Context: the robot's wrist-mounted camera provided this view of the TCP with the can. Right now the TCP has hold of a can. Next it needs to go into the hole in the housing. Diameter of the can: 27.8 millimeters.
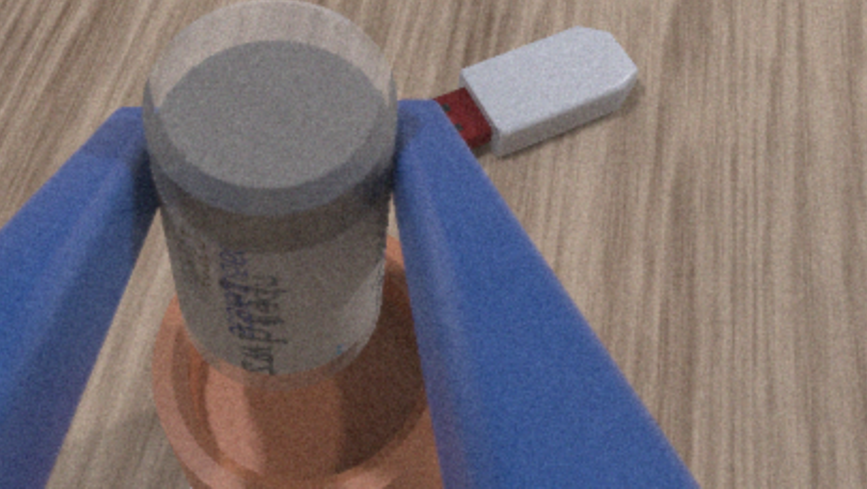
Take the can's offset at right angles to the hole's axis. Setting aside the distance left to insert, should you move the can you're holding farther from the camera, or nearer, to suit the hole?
Nearer
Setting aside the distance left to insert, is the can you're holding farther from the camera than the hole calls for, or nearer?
Farther
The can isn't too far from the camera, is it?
Yes, it is.
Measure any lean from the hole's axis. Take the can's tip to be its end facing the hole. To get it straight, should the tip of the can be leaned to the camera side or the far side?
Lean it 5° to the camera side.
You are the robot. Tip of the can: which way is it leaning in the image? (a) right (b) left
b
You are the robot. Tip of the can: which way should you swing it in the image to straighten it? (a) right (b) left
a
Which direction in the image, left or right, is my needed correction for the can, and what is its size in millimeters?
Right, 1 mm
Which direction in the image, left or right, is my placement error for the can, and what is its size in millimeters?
Left, 1 mm
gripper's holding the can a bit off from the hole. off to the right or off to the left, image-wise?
to the left
